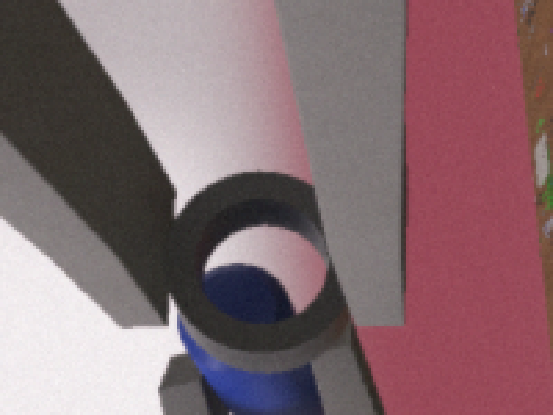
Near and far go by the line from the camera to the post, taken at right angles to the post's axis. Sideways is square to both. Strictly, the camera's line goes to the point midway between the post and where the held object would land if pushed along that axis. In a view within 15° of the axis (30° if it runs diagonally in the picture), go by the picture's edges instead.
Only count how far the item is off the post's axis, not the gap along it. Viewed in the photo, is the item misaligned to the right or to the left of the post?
Right
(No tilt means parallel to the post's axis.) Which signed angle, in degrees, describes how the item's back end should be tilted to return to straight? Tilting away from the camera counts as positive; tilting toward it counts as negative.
+7°
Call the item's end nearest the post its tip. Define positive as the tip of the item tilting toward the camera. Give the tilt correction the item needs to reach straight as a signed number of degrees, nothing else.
7
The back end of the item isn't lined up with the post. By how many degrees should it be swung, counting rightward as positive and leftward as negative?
-5°
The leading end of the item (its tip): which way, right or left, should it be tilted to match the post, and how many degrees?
Right, 5°
